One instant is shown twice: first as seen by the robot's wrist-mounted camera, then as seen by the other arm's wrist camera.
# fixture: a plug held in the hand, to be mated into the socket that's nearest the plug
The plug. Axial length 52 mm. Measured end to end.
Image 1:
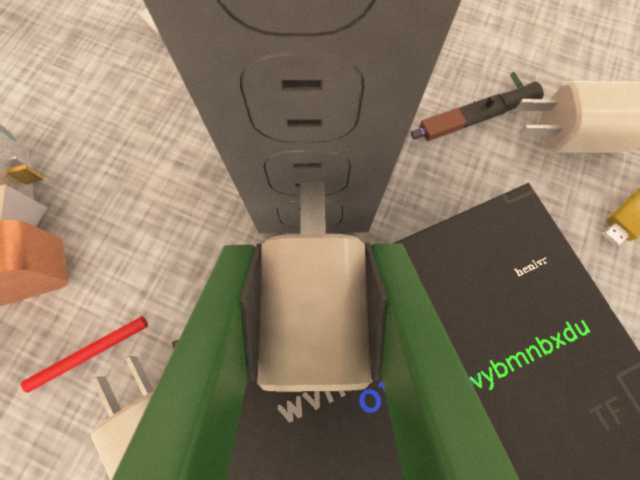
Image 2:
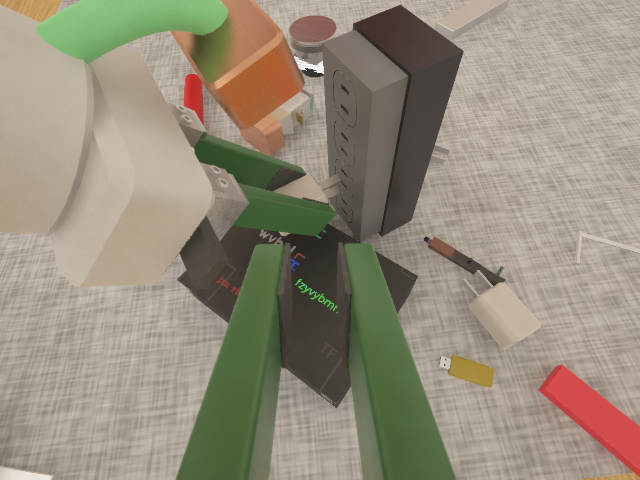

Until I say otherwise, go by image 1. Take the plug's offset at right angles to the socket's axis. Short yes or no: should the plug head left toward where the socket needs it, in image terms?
Yes
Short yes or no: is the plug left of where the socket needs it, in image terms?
No
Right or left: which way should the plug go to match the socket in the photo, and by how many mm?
Left, 1.4 mm
